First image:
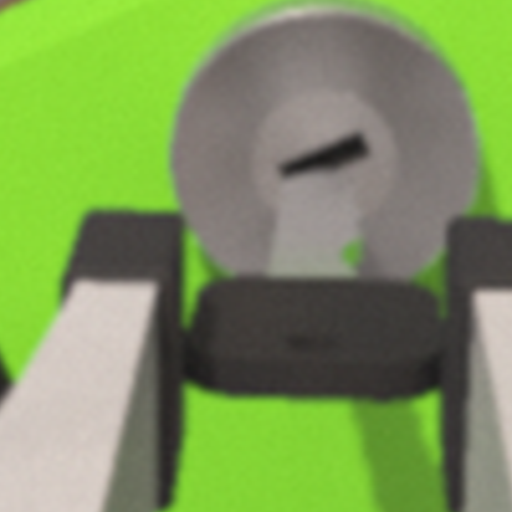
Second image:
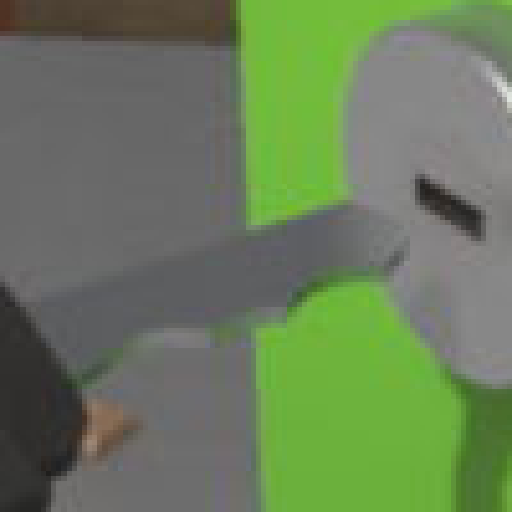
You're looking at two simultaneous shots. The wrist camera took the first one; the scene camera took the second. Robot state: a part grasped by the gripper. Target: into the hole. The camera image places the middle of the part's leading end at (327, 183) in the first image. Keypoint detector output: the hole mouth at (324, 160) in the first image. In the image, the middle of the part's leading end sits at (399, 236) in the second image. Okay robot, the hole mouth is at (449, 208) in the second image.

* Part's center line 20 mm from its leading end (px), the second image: (191, 305)
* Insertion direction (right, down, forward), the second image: [0.78, -0.29, 0.55]
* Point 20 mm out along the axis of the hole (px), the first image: (323, 219)
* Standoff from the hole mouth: 5 mm
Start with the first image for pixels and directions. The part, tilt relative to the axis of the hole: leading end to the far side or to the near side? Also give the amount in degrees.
0 deg
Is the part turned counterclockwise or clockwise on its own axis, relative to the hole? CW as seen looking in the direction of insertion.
Clockwise
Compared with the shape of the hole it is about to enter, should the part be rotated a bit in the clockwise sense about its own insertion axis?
No
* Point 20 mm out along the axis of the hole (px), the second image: (247, 280)
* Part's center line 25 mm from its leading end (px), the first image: (321, 263)
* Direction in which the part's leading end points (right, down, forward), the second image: [0.79, -0.27, 0.54]
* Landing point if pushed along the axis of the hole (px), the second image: (449, 218)
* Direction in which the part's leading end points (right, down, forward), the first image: [0.03, -0.29, 0.96]
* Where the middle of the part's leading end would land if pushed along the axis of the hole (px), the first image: (327, 168)
